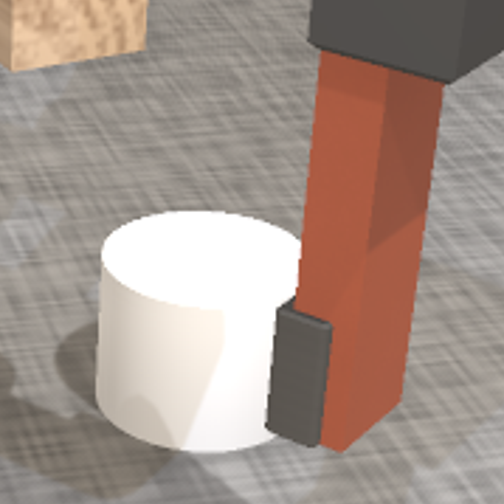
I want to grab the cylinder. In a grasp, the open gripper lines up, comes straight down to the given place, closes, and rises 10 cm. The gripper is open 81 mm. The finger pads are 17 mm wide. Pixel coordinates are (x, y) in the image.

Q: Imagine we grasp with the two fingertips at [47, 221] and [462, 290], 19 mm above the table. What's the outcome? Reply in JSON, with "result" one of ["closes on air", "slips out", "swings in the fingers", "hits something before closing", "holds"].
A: {"result": "slips out"}
